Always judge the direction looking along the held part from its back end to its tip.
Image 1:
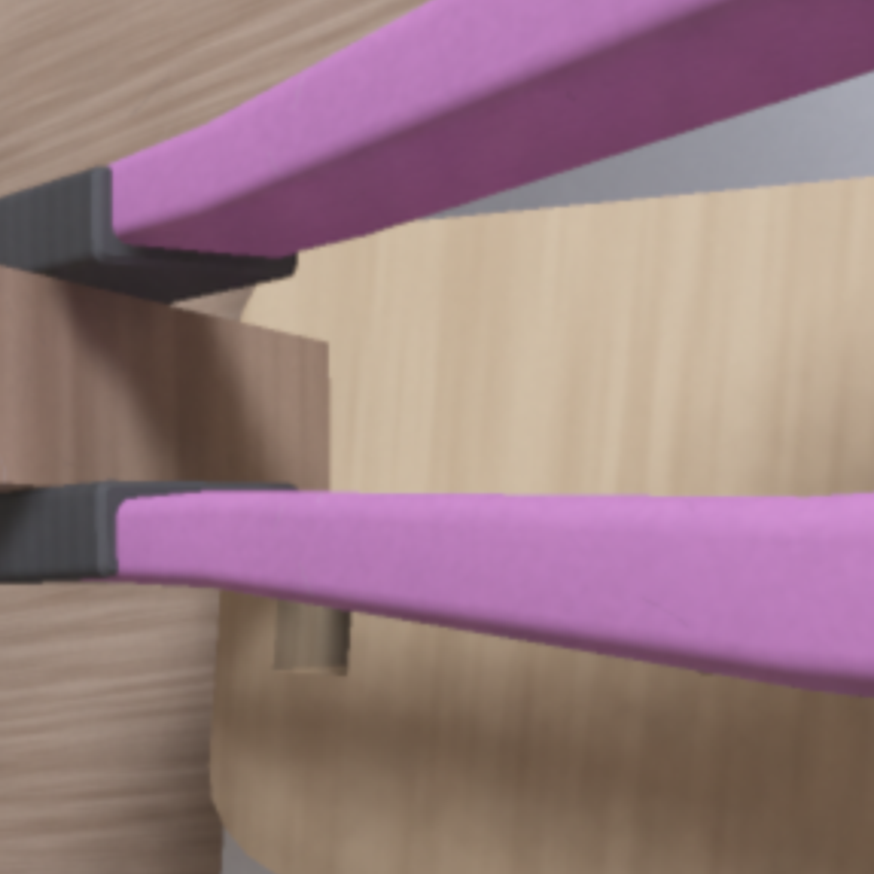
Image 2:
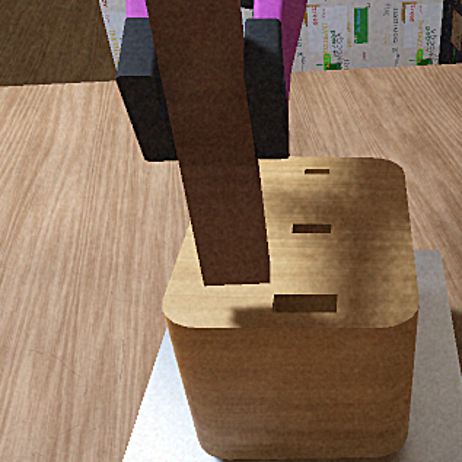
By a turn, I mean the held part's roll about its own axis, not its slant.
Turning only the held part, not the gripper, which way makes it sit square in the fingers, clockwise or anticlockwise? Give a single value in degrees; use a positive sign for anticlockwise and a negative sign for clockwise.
0
